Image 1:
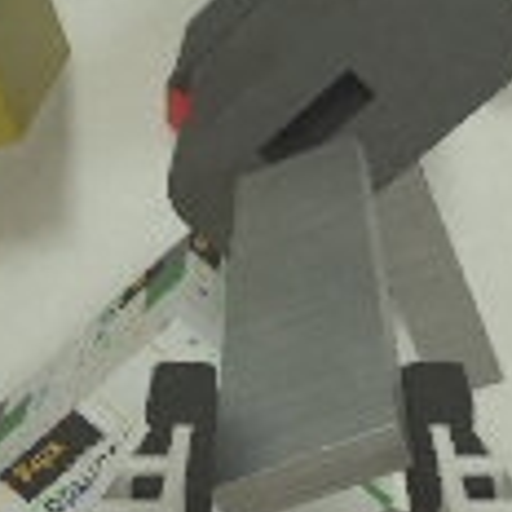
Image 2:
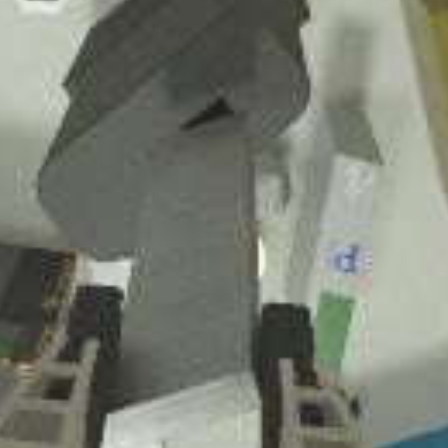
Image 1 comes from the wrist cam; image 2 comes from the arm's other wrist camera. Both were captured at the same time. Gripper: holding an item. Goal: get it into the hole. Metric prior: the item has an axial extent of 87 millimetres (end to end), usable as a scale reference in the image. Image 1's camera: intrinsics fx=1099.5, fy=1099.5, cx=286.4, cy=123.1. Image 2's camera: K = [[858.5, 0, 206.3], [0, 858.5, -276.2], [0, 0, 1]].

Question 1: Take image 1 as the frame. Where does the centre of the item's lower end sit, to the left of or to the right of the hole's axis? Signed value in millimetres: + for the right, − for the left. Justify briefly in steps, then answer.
Leading end at (302, 168), hole at (316, 123)
Gap along the axis ≈ 9.9 mm
Pushed straight in, it lands at (301, 148)
Its miss has a component of 15.3 px to the left
Scale that way ≈ 5.08 px/mm
Offset = 15.3 / 5.08 = 3.0 mm
=> -3.0
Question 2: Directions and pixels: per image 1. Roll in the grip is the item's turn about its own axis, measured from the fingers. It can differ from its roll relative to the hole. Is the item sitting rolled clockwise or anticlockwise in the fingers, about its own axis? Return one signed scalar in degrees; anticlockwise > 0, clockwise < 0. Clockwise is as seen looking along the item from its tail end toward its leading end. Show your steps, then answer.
Across its leading end, its midline runs from (245, 191) to (360, 145)
Square in the fingers, that would run from (239, 168) to (365, 168)
So it's rolled about 24° anticlockwise
=> 24
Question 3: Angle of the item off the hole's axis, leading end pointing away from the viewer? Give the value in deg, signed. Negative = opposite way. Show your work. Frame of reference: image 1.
Leading end at (302, 168)
50 mm back along its center line: (306, 308)
If it were straight, that would be at (306, 308)
The difference has a component of 0.0 px toward the viewer
At about 5.87 px/mm, that's 0.0 / 5.87 = 0.0 mm
Its tail end leans asin(0.0 / 50) = 0° that way
=> 0
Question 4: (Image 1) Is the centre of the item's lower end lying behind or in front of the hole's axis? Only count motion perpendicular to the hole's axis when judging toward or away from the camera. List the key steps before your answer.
Image 1: leading end at (302, 168), hole at (316, 123)
Image 2: leading end at (204, 136), hole at (193, 137)
Let g be the gap along the axis, d the offset away from image 1's camera, and s the offset to the right in image 1
s ≈ -3.0 mm
In image 1 it looks 8.3 mm out along the axis: 0.37 g + 0.93 d + 0.02 s = 8.3
In image 2 it looks -0.4 mm out along the axis: 0.43 g - 0.9 d + 0.07 s = -0.4
Solving: g = 10.0 mm, d = 5.0 mm
=> Behind
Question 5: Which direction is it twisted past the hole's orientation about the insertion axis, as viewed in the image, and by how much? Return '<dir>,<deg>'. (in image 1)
clockwise,20
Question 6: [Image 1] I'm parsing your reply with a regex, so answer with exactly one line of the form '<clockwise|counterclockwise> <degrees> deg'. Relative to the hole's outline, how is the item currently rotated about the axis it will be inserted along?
clockwise 20 deg
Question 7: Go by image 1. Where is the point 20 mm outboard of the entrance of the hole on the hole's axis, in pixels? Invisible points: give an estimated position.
(318, 165)
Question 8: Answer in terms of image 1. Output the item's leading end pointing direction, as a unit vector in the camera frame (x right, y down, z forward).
[0.00, -0.37, 0.93]
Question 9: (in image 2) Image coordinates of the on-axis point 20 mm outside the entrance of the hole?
(189, 176)
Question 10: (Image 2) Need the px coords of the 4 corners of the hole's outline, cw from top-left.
(147, 155), (221, 95), (240, 119), (166, 178)
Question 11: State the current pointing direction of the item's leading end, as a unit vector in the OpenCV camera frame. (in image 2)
[0.03, 0.00, 1.00]
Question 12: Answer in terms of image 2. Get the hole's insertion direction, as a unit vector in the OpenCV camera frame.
[0.03, 0.00, 1.00]
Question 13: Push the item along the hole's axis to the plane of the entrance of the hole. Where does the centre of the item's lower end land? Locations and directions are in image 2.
(205, 118)
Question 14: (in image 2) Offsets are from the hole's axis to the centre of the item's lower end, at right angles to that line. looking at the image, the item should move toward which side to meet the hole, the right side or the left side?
the left side
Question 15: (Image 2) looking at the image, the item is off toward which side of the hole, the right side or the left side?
the right side
